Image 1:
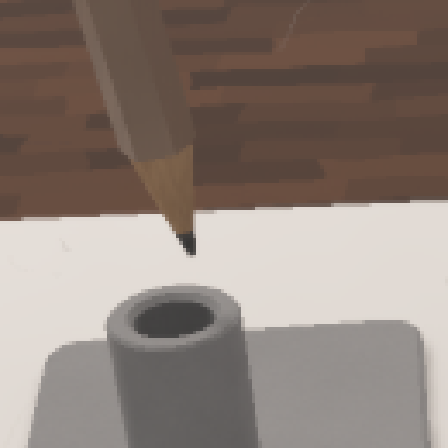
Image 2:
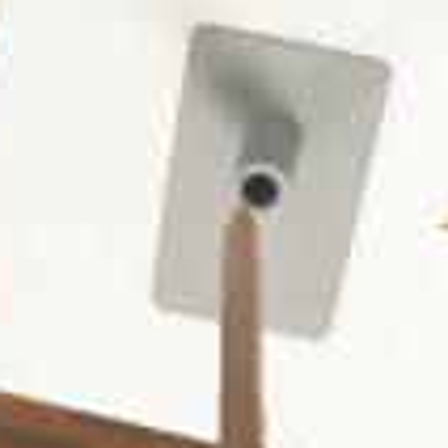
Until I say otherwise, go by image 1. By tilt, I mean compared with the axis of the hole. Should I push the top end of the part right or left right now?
Right

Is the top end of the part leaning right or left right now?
Left

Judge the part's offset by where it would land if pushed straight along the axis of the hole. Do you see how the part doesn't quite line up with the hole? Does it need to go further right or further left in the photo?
It needs to go further left.
